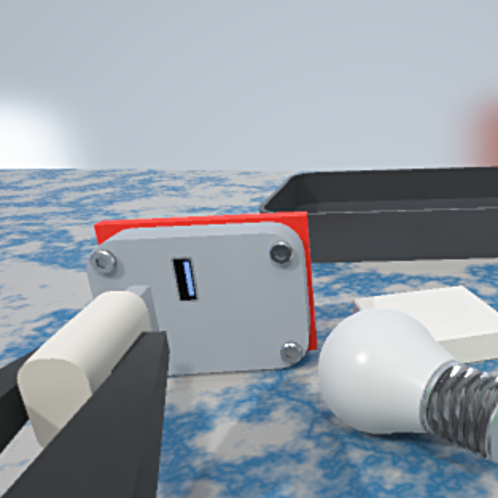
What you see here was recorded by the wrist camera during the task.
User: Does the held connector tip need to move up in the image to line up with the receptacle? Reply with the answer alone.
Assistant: No
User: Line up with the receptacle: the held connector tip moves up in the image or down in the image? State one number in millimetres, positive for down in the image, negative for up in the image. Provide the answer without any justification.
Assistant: 2.9
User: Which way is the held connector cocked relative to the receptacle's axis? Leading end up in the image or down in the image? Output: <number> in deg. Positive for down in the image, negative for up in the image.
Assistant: 0
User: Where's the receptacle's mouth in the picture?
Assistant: (185, 279)
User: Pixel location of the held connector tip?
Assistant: (145, 310)
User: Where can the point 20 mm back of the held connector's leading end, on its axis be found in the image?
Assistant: (112, 349)
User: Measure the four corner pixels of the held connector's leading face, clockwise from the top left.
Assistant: (129, 285), (150, 284), (160, 334), (140, 335)
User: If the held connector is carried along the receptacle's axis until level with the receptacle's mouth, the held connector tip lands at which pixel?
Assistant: (180, 269)
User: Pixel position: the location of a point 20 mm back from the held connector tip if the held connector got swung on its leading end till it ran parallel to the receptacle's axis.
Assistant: (112, 349)
